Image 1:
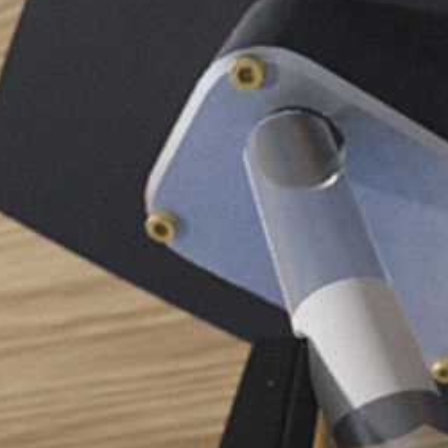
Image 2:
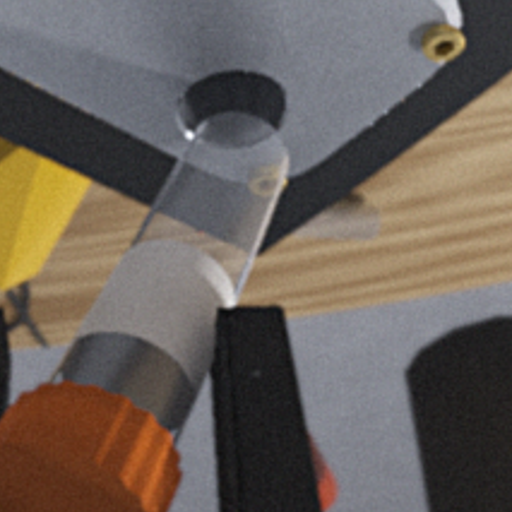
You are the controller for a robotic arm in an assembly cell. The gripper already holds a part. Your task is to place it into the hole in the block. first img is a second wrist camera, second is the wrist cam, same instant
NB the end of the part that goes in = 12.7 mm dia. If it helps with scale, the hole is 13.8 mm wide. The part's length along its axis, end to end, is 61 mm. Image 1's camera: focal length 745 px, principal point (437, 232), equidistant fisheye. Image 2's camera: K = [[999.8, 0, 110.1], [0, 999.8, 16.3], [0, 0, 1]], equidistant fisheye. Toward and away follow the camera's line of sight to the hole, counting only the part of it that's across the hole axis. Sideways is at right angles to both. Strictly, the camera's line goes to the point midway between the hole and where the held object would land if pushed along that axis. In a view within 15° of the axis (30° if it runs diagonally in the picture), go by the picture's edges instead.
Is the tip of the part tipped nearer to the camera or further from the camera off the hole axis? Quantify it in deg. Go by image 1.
Nearer, 9°
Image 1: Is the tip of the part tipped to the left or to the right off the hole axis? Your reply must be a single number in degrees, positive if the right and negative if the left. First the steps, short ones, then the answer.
Tip at (285, 141)
30 mm back along its center line: (345, 312)
If it were straight, that would be at (243, 271)
The difference has a component of 113.3 px to the right
At about 8.77 px/mm, that's 113.3 / 8.77 = 12.9 mm
Its back end leans asin(12.9 / 30) = 25° that way, so its tip points to the left
=> -25
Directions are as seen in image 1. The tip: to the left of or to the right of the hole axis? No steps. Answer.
Left
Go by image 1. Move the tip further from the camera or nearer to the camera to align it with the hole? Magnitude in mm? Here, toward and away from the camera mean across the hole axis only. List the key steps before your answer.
Image 1: tip at (285, 141), hole at (299, 150)
Image 2: tip at (240, 153), hole at (233, 111)
Let g be the gap along the axis, d the offset away from image 1's camera, and s the offset to the right in image 1
s ≈ -2.3 mm
In image 1 it looks -0.5 mm out along the axis: 0.5 g + 0.87 d + 0.02 s = -0.5
In image 2 it looks 5.4 mm out along the axis: 0.73 g - 0.57 d - 0.37 s = 5.4
Solving: g = 4.0 mm, d = -2.8 mm
=> Further, 2.8 mm
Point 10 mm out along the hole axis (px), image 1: (289, 184)
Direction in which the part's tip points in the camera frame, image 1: [-0.36, -0.74, 0.56]
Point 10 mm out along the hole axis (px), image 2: (240, 171)
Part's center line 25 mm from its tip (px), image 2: (186, 265)
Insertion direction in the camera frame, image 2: [0.00, -0.66, 0.75]
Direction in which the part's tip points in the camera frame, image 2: [0.34, -0.36, 0.87]
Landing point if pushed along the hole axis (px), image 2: (237, 129)
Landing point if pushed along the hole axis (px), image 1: (290, 129)
